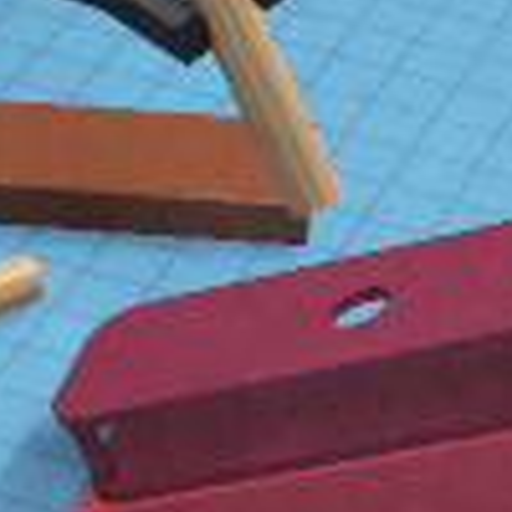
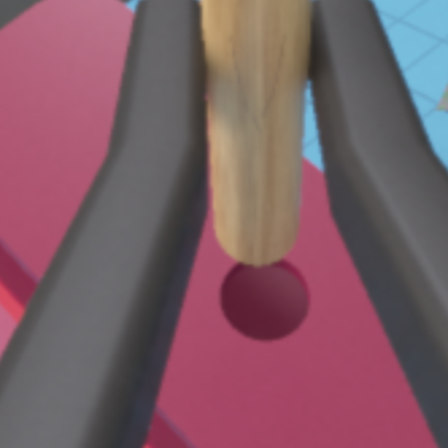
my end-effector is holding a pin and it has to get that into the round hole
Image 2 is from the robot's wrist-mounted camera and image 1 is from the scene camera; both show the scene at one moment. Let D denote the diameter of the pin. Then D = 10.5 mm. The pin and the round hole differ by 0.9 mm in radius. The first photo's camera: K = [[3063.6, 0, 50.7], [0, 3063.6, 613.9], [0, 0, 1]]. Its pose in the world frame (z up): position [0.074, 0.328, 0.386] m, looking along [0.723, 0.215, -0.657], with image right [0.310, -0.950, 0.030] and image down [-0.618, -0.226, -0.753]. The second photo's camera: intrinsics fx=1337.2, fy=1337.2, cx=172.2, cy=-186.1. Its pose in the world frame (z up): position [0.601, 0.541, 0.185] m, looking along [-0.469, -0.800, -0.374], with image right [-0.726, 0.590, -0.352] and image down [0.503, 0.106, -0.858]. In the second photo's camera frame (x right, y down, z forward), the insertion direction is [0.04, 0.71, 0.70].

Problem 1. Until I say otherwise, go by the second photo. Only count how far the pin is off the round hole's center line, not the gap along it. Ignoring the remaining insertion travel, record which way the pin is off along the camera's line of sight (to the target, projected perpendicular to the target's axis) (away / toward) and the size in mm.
Toward, 1.3 mm
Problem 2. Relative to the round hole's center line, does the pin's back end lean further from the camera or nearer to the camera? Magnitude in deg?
Nearer, 5 degrees
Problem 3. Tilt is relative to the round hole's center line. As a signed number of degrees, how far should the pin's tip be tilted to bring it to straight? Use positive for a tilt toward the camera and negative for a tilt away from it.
+5°
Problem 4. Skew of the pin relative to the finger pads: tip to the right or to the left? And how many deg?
Right, 3 degrees
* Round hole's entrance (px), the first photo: (357, 306)
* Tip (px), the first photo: (315, 202)
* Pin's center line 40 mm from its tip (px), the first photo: (224, 9)
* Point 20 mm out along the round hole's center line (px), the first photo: (317, 216)
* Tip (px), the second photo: (256, 224)
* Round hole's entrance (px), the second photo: (264, 296)
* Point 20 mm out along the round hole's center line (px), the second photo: (265, 223)
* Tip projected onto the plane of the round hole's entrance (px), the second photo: (256, 305)
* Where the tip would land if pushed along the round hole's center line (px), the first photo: (359, 301)
